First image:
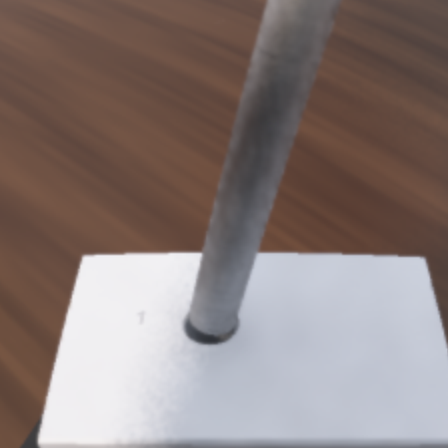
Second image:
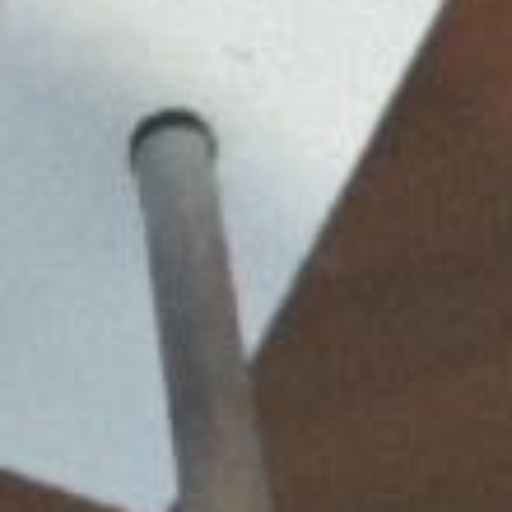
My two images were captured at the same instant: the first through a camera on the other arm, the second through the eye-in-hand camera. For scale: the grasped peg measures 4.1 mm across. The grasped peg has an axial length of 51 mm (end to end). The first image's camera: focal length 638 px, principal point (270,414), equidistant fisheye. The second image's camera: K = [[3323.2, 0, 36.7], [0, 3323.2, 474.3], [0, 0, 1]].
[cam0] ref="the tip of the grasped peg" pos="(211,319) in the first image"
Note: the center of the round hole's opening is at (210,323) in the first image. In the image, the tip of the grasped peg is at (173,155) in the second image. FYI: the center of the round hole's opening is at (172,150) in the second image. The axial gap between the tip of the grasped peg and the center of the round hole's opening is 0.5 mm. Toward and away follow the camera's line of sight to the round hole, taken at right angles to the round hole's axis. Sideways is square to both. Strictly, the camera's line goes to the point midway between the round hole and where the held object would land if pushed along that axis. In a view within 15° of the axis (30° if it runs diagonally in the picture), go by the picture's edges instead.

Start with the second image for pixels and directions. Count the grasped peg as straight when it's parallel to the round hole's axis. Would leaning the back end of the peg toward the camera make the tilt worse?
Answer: No
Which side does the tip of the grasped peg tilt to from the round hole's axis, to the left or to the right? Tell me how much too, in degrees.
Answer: right, 9°
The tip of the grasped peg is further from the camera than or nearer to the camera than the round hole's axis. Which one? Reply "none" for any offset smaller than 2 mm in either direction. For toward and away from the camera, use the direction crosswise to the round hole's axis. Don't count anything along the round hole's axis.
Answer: none
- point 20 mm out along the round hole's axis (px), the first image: (198,122)
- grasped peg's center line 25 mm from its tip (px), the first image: (287,52)
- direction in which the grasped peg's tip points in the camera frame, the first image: [-0.25, 0.57, 0.79]
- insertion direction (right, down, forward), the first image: [-0.02, 0.56, 0.83]
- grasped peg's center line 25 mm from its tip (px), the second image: (219,466)
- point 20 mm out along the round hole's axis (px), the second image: (243,316)
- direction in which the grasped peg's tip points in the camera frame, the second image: [-0.06, -0.66, 0.75]
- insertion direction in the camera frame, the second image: [-0.13, -0.48, 0.87]
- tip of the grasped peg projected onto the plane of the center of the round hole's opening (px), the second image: (171,151)
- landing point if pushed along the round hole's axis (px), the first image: (211,323)
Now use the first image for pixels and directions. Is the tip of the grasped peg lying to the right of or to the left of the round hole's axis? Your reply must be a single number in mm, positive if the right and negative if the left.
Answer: 0.1
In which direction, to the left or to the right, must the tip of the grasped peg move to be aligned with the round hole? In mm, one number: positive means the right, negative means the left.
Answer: -0.1
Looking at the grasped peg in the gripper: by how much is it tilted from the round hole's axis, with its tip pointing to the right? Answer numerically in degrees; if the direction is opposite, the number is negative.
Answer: -13
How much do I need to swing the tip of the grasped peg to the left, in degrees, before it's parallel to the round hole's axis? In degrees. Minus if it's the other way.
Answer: -13
